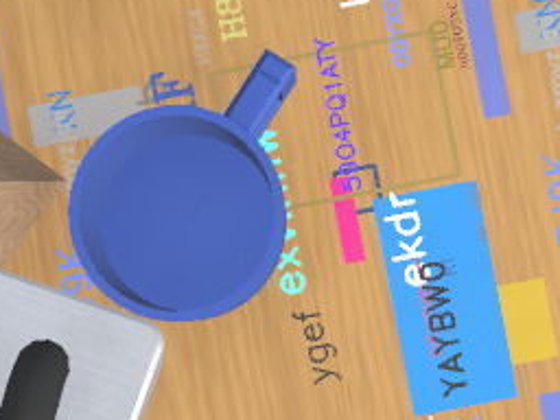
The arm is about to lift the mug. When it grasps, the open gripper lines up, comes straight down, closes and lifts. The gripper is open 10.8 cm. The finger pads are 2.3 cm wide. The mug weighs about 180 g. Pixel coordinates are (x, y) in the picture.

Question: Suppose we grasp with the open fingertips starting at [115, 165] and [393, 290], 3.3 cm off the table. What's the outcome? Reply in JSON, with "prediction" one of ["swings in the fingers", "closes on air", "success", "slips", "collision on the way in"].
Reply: {"prediction": "collision on the way in"}
